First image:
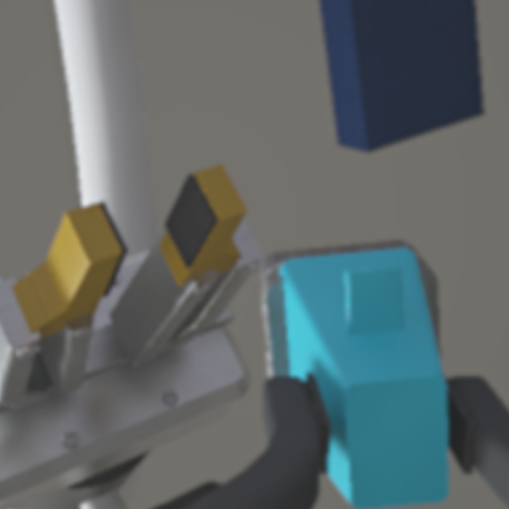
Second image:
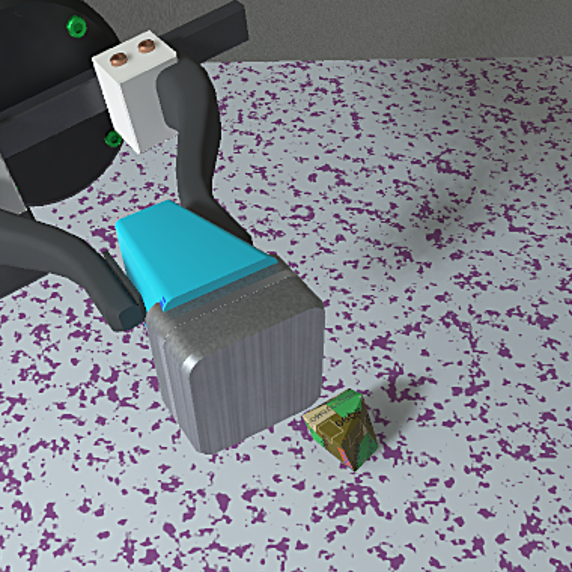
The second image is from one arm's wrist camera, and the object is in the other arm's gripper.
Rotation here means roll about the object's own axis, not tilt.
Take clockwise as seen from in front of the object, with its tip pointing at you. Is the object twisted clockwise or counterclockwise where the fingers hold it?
clockwise
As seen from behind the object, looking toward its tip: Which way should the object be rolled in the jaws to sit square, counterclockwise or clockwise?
clockwise
